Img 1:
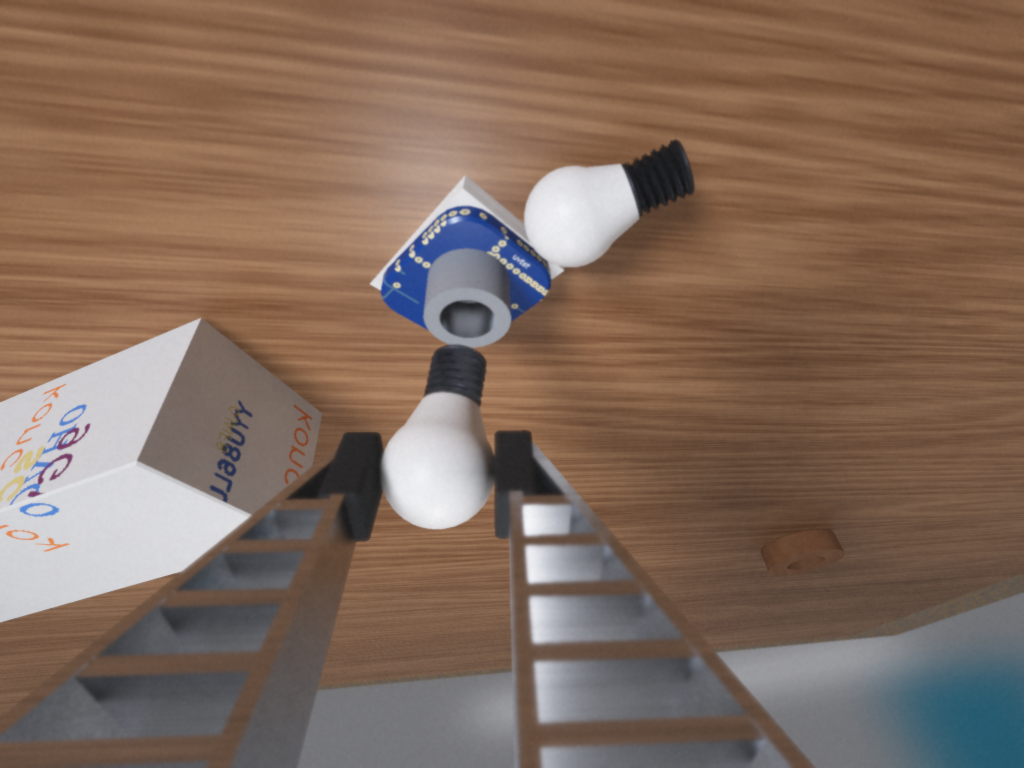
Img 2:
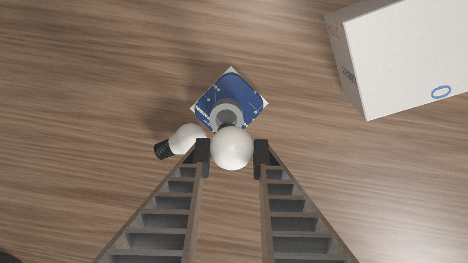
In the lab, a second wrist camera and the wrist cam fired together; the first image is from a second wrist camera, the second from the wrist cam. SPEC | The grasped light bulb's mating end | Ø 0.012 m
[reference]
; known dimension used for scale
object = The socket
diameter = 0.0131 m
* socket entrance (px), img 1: (467, 319)
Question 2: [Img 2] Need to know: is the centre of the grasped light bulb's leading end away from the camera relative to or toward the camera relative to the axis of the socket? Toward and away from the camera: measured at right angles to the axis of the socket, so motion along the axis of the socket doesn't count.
away
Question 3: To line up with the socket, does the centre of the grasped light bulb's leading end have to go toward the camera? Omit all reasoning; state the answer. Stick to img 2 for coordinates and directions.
yes
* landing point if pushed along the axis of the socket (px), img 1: (462, 312)
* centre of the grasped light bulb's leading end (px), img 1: (460, 359)
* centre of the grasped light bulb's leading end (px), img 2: (227, 132)
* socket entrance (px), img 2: (226, 119)
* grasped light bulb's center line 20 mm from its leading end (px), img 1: (444, 444)
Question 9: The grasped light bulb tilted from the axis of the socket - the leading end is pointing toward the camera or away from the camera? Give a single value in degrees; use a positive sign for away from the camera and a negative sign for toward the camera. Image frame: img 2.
3
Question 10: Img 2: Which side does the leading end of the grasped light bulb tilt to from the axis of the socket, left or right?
left
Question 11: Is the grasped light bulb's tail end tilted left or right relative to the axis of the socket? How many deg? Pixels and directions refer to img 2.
7° right
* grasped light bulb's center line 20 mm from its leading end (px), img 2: (230, 144)
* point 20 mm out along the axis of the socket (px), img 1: (464, 390)
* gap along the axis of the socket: 14.0 mm
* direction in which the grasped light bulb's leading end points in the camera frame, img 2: [-0.11, -0.30, 0.95]
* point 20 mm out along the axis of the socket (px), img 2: (225, 131)
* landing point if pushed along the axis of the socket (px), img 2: (227, 124)
